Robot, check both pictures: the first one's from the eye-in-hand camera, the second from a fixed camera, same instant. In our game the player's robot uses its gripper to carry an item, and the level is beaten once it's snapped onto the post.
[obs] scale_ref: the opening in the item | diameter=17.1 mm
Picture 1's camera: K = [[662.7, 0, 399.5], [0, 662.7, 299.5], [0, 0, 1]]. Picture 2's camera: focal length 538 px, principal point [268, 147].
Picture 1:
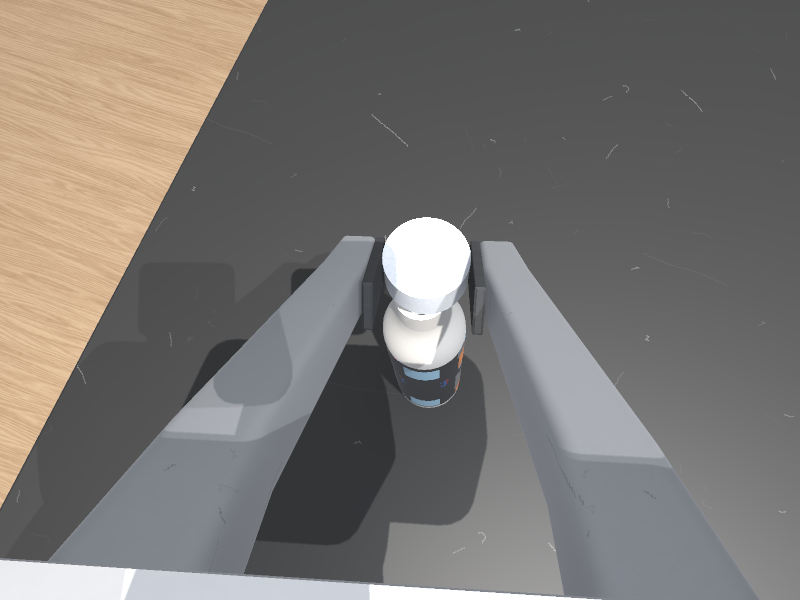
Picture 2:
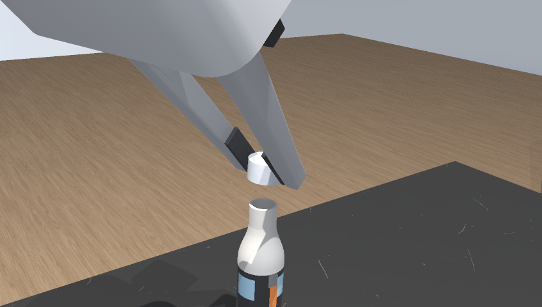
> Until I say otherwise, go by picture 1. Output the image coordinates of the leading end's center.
[426, 275]
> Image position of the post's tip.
[421, 292]
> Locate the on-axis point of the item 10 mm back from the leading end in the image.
[426, 259]
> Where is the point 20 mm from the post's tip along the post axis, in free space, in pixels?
[418, 267]
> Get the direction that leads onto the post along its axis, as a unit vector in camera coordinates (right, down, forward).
[0.06, 0.31, 0.95]
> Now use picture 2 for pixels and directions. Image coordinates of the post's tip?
[263, 203]
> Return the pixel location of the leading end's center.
[266, 178]
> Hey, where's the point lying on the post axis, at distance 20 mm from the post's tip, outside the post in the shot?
[264, 170]
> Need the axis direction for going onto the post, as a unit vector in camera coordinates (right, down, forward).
[-0.04, 0.94, 0.35]
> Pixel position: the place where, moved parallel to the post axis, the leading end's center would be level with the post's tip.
[265, 205]
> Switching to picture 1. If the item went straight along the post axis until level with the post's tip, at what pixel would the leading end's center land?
[427, 295]
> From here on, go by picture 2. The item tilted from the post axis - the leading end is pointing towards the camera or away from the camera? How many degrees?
Towards, 1°
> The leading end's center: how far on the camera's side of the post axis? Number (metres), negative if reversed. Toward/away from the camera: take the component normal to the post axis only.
0.0017
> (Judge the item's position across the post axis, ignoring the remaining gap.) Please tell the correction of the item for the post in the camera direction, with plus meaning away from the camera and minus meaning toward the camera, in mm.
+1.7 mm
